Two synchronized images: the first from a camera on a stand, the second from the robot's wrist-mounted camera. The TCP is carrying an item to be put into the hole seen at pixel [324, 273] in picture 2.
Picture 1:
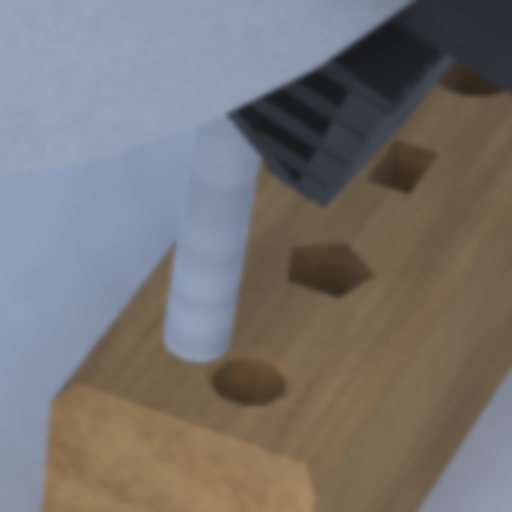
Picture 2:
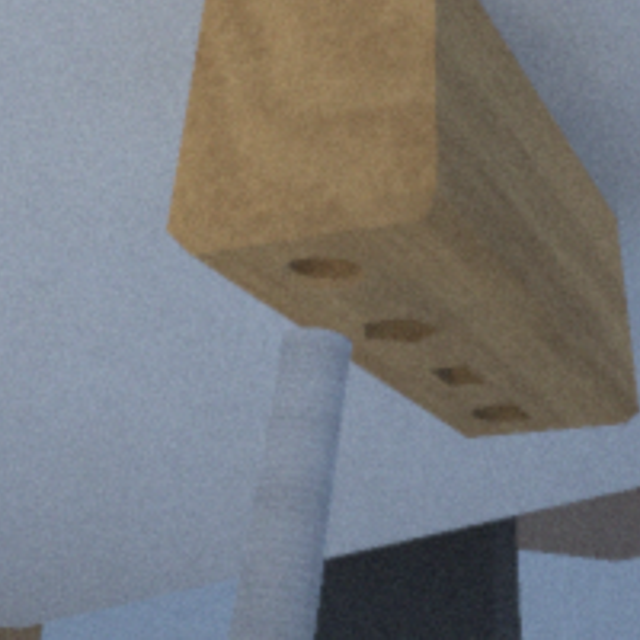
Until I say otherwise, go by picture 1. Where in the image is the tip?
x=196, y=338
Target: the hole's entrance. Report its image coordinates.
x=249, y=377
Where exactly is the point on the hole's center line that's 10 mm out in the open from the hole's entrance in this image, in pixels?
x=261, y=274
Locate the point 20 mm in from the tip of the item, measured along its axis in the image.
x=227, y=138
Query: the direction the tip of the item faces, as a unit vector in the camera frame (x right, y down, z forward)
[-0.03, 0.70, 0.72]
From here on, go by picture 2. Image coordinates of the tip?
x=316, y=340
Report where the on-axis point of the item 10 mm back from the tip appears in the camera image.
x=291, y=504
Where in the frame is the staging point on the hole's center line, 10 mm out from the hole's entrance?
x=315, y=413
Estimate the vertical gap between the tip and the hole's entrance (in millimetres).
6.8 mm
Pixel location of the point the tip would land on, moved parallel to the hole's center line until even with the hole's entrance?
x=323, y=243
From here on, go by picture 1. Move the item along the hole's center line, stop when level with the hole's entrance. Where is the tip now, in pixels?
x=189, y=407
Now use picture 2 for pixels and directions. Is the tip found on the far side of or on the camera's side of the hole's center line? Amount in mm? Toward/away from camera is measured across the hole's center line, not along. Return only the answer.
camera's side, 6.1 mm
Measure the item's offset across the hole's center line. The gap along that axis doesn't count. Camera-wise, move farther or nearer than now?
Farther
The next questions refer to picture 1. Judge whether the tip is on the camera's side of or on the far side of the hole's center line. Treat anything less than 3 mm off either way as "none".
camera's side
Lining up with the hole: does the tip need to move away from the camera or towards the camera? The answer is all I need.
away
